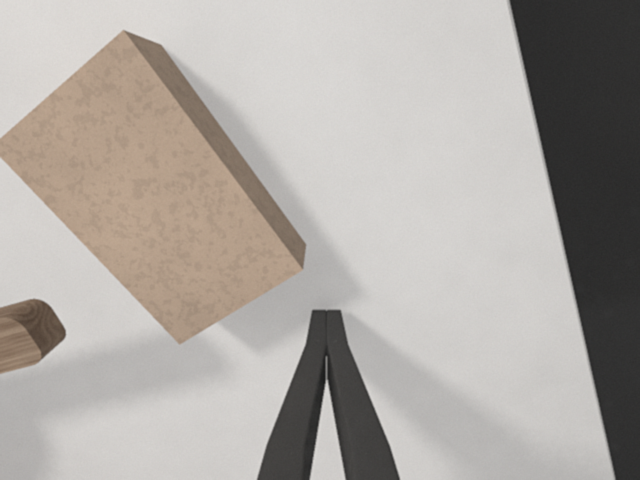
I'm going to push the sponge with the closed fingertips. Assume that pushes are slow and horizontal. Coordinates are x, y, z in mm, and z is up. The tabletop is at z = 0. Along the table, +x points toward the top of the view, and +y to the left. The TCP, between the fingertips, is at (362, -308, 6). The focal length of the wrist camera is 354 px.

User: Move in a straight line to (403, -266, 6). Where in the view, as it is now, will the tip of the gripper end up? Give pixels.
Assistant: (242, 255)

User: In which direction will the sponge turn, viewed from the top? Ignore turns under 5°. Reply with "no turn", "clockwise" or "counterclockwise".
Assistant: no turn
